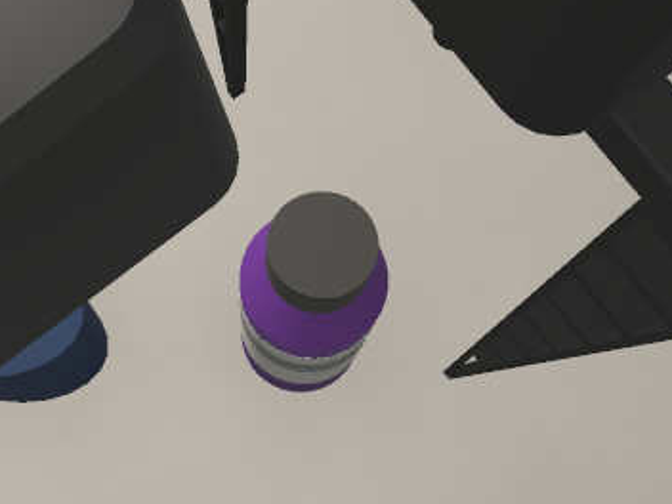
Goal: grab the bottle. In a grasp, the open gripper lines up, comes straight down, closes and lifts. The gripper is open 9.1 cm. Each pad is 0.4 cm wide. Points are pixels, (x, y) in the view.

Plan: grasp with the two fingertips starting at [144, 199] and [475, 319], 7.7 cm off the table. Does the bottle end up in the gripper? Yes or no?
Yes
